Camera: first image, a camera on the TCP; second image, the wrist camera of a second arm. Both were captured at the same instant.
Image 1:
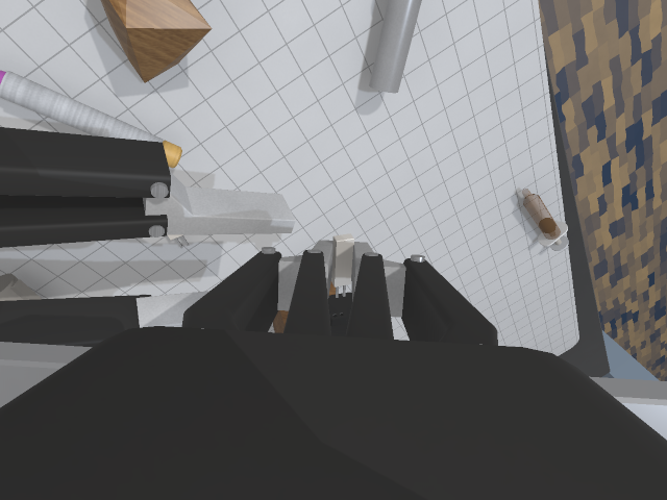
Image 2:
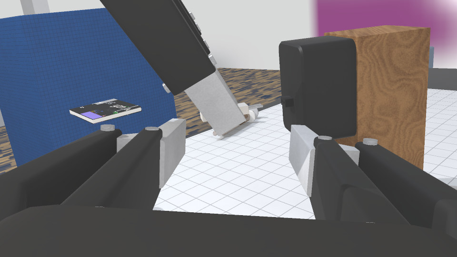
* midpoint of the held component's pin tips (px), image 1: (340, 296)
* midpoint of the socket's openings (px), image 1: (338, 315)
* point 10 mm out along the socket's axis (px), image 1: (339, 299)
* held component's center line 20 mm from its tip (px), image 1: (342, 262)
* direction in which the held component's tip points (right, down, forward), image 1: [-0.04, 0.82, 0.57]
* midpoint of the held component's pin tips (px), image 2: (261, 105)
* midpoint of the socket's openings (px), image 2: (283, 102)
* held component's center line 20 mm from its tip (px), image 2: (225, 111)
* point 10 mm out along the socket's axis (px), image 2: (265, 104)
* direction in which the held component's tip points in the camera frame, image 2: [0.97, -0.18, 0.16]
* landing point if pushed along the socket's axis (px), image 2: (283, 102)
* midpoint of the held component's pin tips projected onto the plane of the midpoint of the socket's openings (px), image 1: (338, 314)
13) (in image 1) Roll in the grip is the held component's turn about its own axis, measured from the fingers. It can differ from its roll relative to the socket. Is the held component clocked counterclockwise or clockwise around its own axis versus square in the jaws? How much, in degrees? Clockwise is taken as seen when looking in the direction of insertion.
Can't tell exactly from this view: probably between 9 degrees clockwise and 26 degrees counterclockwise. I'd look again from closer, or from another side.
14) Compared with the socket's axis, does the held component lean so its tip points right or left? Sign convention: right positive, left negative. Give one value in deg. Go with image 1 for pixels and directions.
2
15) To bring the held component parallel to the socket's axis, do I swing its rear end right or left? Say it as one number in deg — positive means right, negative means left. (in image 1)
2
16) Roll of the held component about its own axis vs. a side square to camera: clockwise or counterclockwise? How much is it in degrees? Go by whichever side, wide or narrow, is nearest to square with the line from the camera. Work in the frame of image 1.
Unclear from this view: probably between 9 degrees counterclockwise and 46 degrees counterclockwise. I'd look again from closer, or from another side.
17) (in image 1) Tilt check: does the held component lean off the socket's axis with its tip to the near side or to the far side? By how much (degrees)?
0 degrees
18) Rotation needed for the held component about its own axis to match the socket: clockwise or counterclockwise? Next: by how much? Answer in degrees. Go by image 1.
Can't tell exactly from this view: somewhere between 30 degrees clockwise and 4 degrees counterclockwise. A closer look or another angle would help.
